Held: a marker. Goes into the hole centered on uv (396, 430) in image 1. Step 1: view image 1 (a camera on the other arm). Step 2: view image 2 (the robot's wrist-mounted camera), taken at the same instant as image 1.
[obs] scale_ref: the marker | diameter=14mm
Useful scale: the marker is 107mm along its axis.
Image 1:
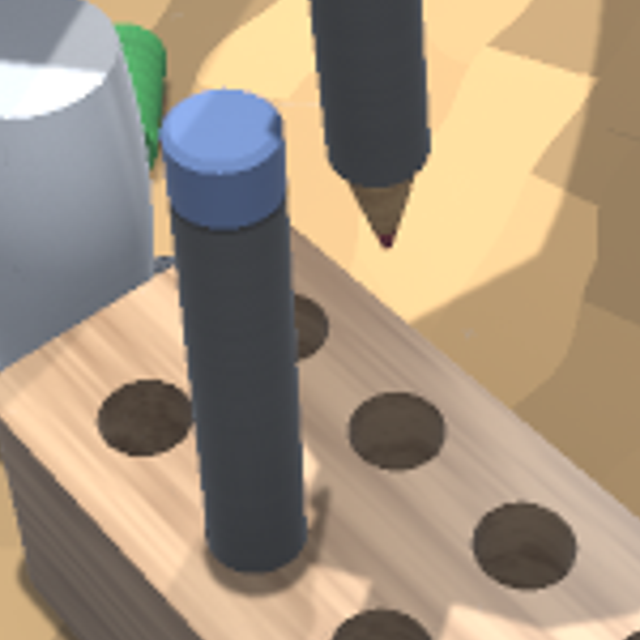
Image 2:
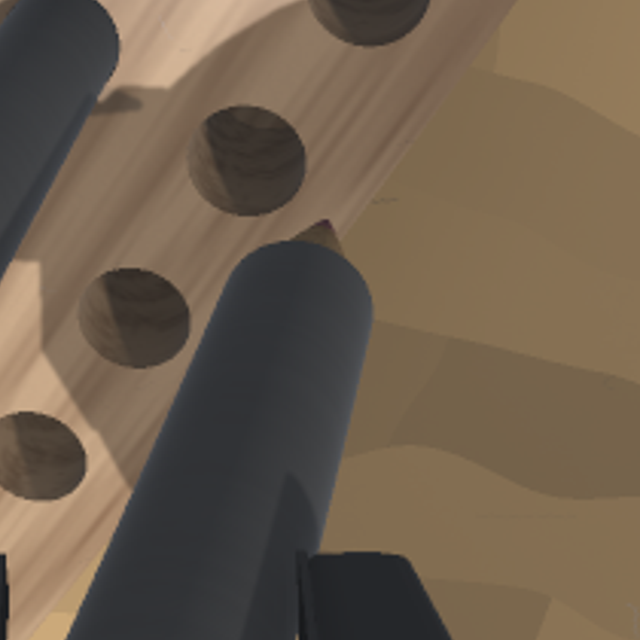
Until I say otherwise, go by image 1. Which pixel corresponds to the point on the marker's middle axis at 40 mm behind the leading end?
[369, 42]
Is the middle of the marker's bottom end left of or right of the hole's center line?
left
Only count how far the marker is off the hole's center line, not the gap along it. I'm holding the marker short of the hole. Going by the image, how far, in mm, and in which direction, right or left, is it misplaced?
1.3 mm, left
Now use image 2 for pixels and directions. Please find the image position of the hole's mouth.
[246, 161]
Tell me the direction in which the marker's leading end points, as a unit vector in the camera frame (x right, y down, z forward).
[0.20, -0.23, 0.95]
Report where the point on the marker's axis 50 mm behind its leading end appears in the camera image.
[240, 478]
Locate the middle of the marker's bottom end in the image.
[325, 225]
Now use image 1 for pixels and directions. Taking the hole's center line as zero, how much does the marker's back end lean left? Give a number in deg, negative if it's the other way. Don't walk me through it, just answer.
+3
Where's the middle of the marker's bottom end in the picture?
[387, 246]
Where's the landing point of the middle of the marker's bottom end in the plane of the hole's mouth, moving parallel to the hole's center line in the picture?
[387, 368]
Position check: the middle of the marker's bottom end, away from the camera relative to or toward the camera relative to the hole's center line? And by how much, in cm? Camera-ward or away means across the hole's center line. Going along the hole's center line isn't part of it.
away, 1.16 cm
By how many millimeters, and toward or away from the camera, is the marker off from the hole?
11.6 mm away from the camera.
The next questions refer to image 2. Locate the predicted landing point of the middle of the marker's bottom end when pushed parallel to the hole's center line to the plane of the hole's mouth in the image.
[337, 130]
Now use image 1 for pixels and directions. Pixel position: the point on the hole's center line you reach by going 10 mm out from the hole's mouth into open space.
[396, 386]
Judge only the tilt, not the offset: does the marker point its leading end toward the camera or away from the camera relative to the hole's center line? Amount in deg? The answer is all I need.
away, 3°
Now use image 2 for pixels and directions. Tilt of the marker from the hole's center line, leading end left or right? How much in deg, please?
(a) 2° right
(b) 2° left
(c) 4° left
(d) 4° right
d
